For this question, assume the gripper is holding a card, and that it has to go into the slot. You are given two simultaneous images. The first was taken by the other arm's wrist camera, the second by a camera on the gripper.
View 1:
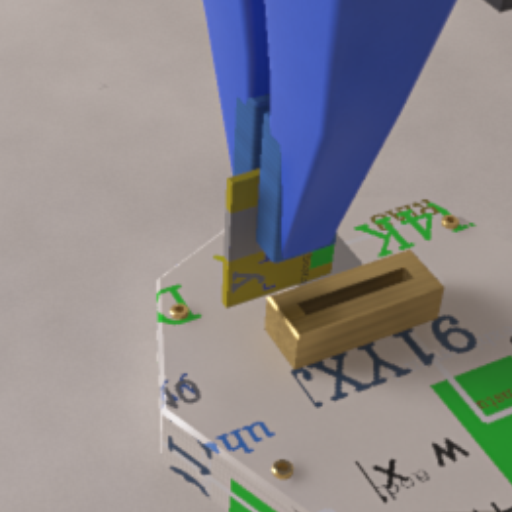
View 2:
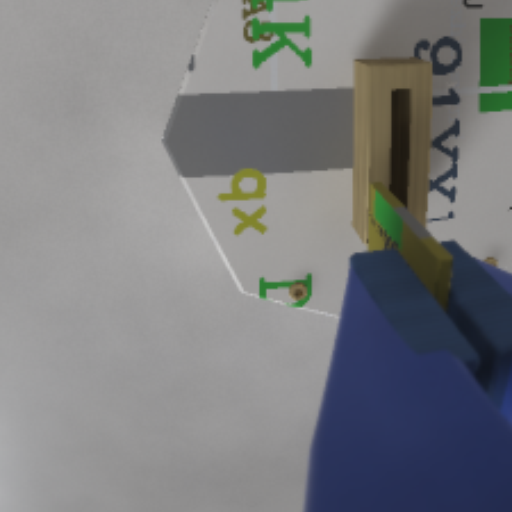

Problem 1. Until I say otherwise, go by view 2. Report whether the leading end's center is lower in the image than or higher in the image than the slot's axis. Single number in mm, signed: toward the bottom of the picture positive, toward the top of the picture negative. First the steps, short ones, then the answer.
Leading end at (373, 242), slot at (399, 157)
Gap along the axis ≈ 2.3 mm
Pushed straight in, it lands at (369, 237)
Its miss has a component of 78.3 px toward the bottom of the picture
Scale that way ≈ 4.98 px/mm
Offset = 78.3 / 4.98 = 15.7 mm
So: 15.7
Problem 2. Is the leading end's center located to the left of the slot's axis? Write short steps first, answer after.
Leading end at (373, 242), slot at (399, 157)
Gap along the axis ≈ 2.3 mm
Pushed straight in, it lands at (369, 237)
Its miss has a component of 25.2 px to the left
Scale that way ≈ 5.06 px/mm
Offset = 25.2 / 5.06 = 5.0 mm
So: Yes
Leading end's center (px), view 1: (277, 288)
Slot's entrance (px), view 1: (356, 290)
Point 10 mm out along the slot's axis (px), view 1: (361, 254)
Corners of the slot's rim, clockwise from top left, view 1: (297, 303), (404, 266), (414, 278), (306, 315)
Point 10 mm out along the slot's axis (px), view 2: (419, 173)
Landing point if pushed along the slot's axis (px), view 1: (276, 296)
